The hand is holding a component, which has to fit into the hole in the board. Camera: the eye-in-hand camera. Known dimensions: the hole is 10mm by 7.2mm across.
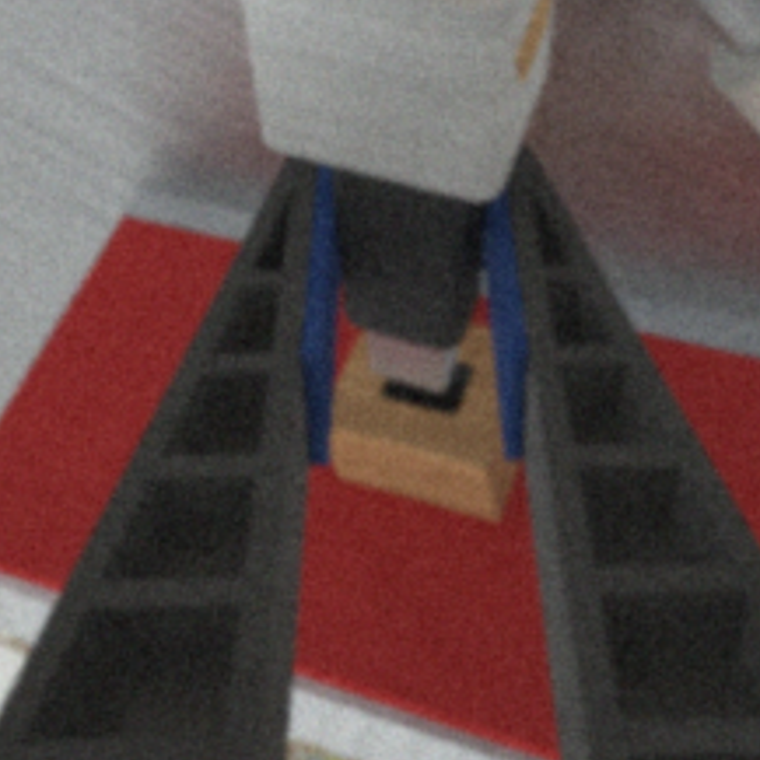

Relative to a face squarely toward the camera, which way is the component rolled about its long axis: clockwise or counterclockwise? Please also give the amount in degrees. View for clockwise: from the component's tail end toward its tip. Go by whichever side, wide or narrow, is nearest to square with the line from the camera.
clockwise, 20.0 degrees

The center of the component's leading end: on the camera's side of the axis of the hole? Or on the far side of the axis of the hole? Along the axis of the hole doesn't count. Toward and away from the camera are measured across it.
camera's side

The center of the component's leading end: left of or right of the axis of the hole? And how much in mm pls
left, 0.8 mm

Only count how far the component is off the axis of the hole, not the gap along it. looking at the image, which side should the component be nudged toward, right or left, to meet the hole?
right

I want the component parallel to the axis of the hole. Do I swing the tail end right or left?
left

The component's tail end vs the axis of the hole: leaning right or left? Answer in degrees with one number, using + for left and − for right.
-8.1

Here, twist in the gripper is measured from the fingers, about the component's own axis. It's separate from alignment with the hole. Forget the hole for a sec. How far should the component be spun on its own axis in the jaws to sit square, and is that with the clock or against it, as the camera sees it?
20.0 degrees against the clock

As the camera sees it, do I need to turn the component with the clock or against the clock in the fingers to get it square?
against

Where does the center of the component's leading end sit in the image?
(414, 361)

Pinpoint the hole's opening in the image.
(427, 381)

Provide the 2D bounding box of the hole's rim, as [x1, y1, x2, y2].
[377, 346, 477, 417]

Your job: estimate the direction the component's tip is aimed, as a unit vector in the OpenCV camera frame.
[0.00, 0.65, 0.76]

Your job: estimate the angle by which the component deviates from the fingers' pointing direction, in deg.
71.9 degrees

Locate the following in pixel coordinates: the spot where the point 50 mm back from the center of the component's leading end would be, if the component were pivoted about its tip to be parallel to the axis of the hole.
(321, 47)

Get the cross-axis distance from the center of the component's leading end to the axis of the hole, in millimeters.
2.2 mm
